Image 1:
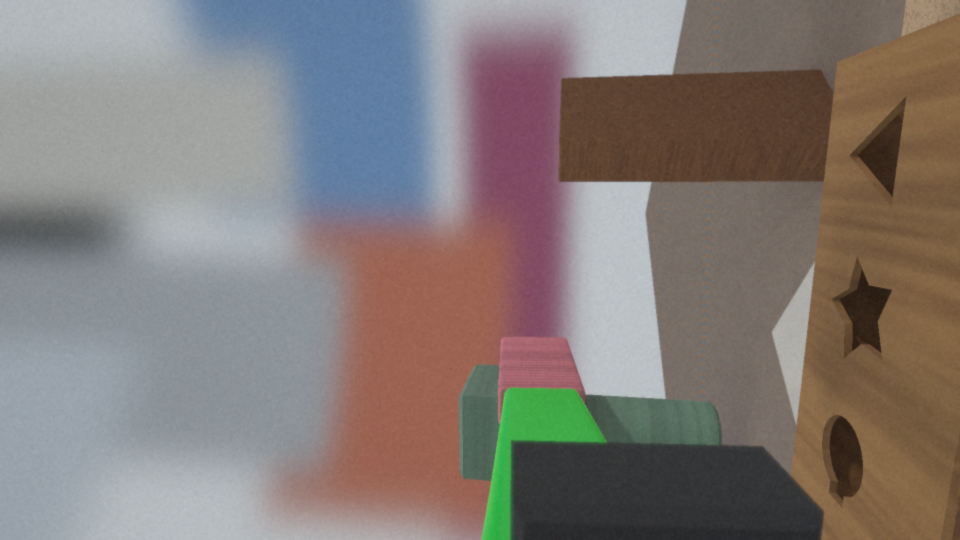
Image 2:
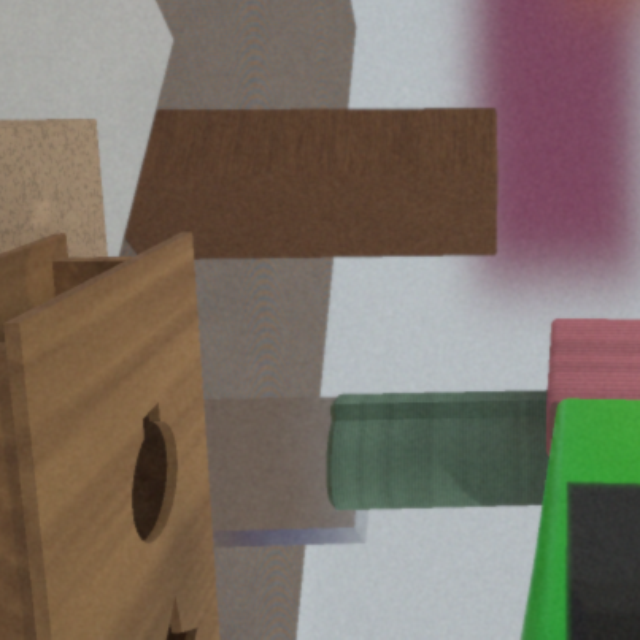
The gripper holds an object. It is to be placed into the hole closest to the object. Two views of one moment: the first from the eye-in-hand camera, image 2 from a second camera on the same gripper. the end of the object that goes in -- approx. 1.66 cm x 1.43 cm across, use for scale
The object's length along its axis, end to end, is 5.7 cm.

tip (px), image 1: (713, 434)
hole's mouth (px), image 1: (841, 455)
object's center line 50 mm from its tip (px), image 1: (494, 419)
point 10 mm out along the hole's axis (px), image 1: (789, 451)
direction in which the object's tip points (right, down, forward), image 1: [0.99, 0.02, -0.15]
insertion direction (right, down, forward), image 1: [0.99, 0.02, -0.15]
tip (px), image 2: (334, 459)
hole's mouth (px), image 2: (156, 480)
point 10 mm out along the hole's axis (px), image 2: (228, 479)
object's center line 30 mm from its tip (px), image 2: (536, 454)
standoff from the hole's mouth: 23.8 mm
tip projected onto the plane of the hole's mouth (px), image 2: (170, 463)
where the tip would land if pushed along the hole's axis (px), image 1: (828, 441)
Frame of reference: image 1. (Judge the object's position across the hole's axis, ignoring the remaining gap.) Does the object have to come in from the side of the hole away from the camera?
Yes
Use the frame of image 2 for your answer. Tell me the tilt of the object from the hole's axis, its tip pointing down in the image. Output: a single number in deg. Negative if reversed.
0
